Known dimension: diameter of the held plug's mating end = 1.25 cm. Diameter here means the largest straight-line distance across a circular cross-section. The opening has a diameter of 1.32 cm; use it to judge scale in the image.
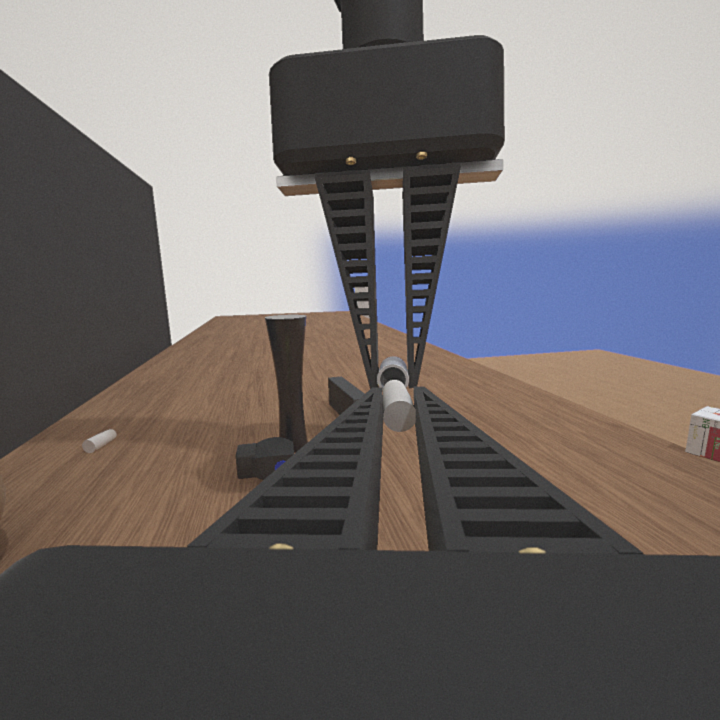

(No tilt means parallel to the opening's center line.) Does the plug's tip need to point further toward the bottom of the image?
Yes
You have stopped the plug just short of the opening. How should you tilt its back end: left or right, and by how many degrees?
Left, 5°
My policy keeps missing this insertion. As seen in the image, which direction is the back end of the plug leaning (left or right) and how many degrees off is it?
Right, 5 degrees
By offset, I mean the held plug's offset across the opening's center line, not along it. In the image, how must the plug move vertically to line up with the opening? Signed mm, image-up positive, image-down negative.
+2 mm
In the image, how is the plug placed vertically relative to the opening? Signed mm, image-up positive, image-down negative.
-2 mm
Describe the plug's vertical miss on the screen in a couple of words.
Too far down
